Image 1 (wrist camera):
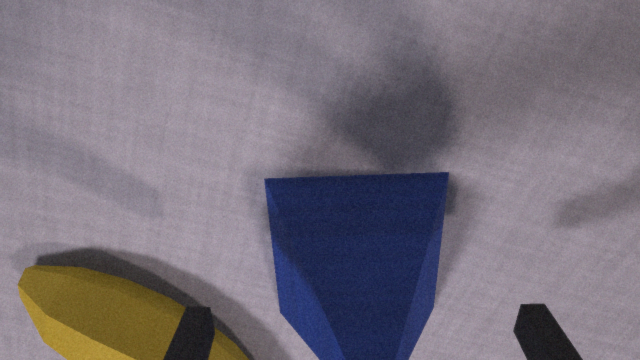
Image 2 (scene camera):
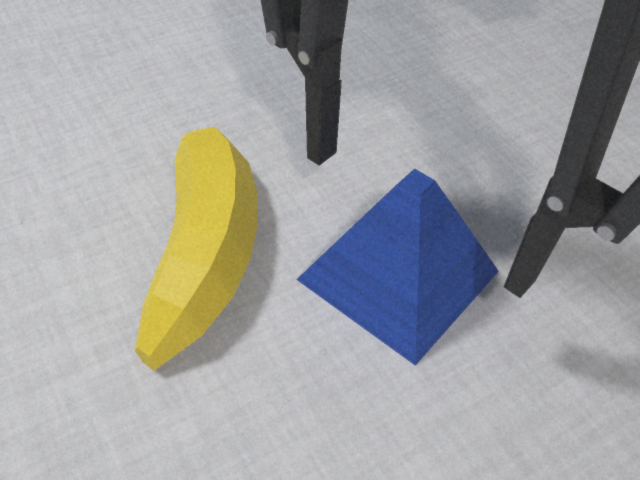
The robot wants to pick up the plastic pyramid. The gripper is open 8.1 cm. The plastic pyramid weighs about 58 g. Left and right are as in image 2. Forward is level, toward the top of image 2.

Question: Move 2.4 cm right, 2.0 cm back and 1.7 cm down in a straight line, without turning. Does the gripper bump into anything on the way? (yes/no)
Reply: yes
